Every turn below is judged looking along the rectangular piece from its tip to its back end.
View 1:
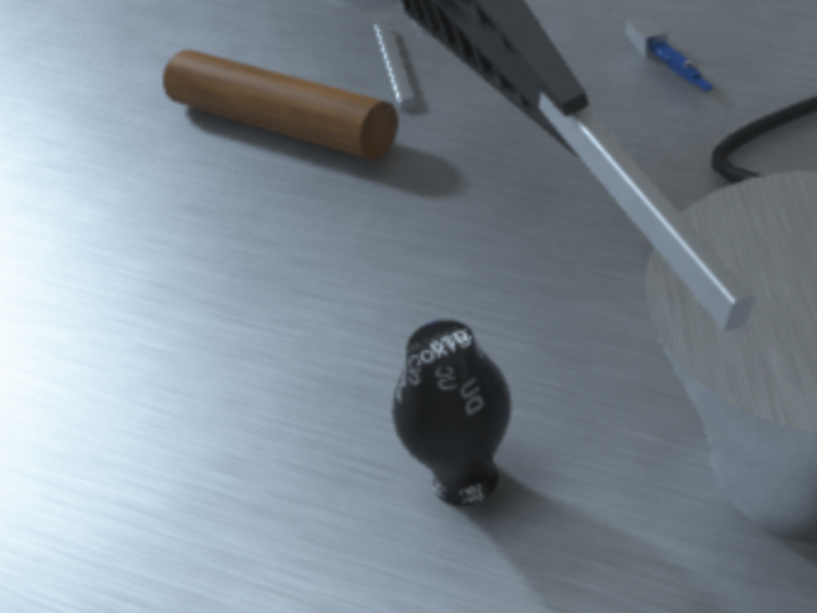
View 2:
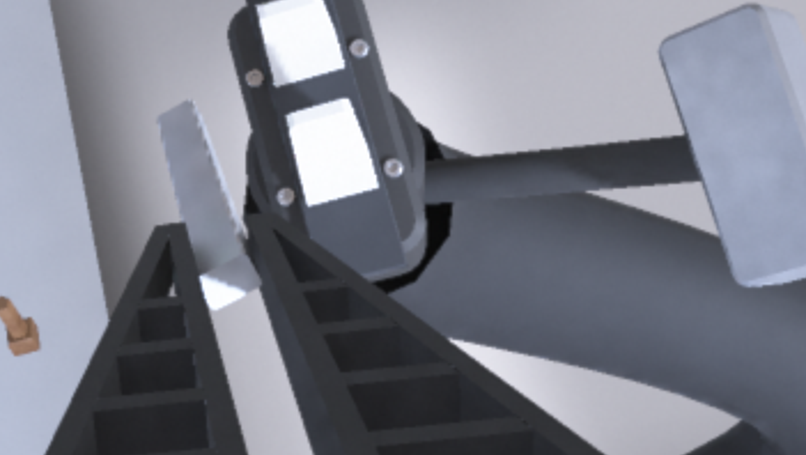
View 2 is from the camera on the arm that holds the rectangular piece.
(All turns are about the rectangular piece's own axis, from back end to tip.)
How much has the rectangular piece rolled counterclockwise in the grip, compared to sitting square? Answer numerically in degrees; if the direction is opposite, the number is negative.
-23.3

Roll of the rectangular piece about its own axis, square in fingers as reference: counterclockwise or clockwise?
Clockwise
